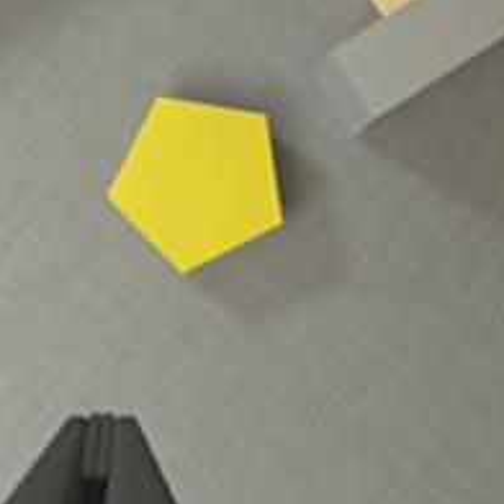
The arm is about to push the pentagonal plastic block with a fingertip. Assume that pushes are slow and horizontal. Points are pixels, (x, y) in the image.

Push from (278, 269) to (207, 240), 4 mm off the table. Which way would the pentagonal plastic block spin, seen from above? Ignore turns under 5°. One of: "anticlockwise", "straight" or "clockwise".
clockwise
